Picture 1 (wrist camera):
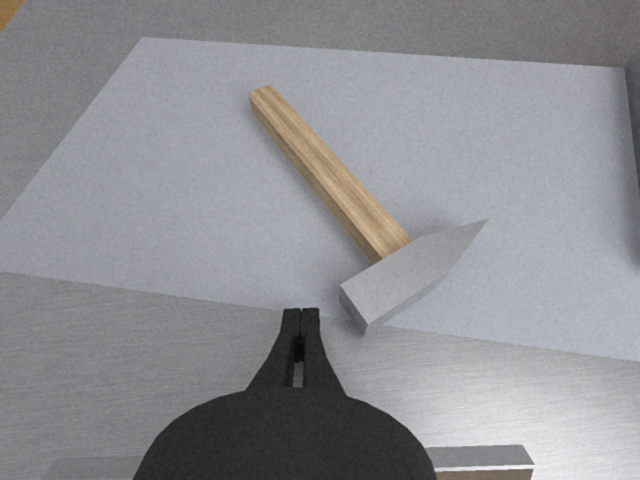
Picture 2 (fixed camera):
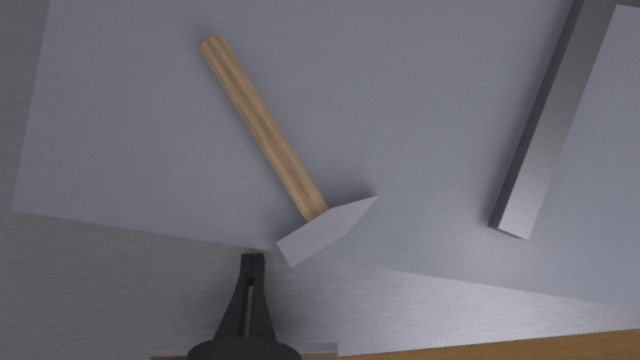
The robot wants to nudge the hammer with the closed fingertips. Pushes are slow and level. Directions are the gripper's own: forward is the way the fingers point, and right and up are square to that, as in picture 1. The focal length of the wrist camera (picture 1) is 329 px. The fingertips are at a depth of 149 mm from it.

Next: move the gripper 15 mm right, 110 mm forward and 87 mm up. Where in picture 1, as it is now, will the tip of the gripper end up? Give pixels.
(323, 114)

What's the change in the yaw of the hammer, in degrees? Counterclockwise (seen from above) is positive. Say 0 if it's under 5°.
-21
